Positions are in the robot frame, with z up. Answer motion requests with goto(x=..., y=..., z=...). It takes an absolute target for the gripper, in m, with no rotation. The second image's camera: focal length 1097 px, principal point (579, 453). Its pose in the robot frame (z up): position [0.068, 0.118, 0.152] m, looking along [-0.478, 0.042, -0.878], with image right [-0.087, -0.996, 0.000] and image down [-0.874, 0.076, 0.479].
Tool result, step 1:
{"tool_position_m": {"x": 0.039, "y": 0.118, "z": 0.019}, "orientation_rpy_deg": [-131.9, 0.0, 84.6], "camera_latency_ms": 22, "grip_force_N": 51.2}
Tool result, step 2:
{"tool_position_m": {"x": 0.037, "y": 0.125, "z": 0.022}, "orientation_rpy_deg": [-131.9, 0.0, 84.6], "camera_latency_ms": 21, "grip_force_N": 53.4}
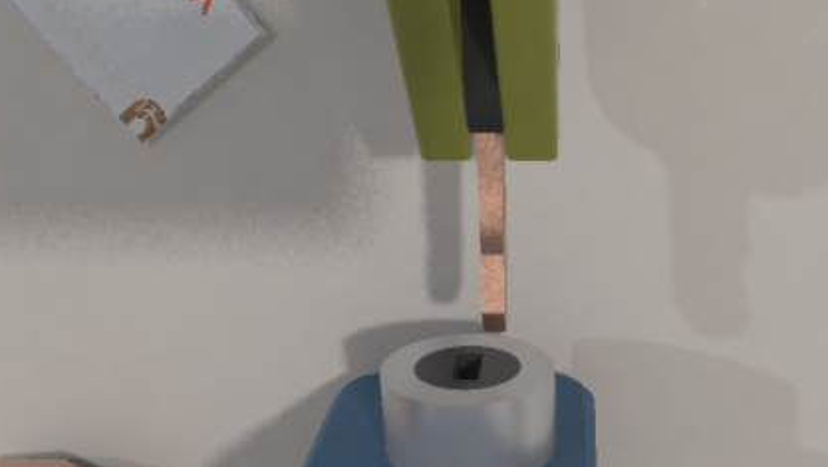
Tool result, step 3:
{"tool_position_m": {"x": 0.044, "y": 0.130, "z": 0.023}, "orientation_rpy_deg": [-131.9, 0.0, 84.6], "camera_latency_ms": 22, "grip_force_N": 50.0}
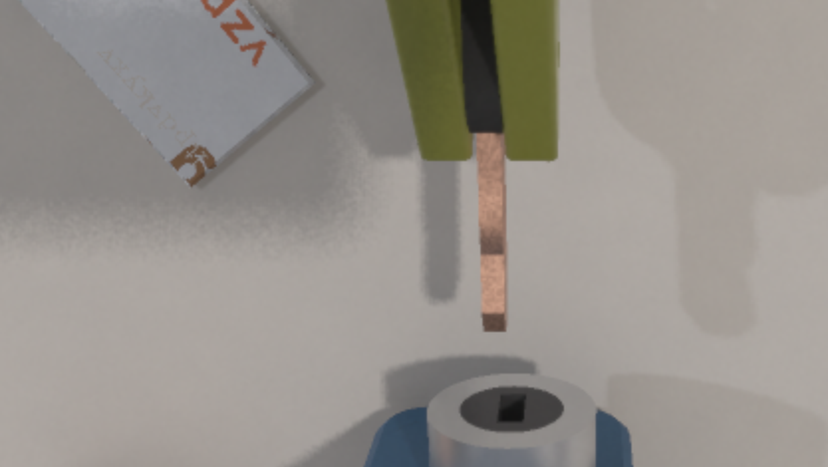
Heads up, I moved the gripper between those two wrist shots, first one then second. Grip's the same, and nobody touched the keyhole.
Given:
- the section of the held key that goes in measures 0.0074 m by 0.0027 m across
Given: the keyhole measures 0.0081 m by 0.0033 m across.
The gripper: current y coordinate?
0.130 m

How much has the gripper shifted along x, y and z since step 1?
{"x": 0.005, "y": 0.012, "z": 0.004}

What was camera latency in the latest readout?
22 ms
